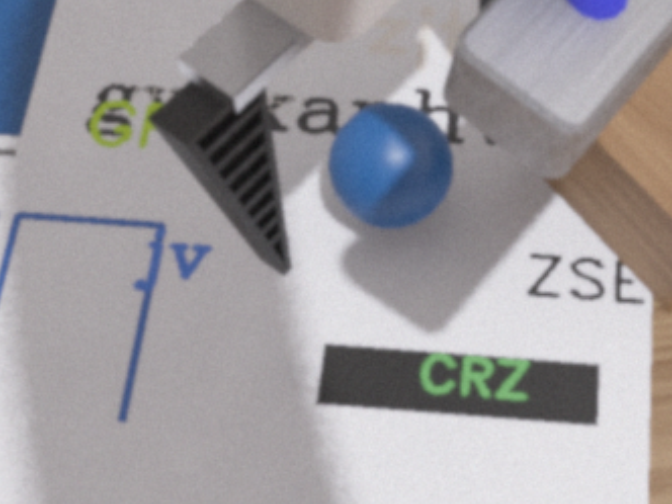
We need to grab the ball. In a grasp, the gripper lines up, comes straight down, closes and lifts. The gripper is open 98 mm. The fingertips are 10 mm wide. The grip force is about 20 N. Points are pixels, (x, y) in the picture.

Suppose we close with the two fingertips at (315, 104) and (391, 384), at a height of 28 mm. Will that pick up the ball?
No.
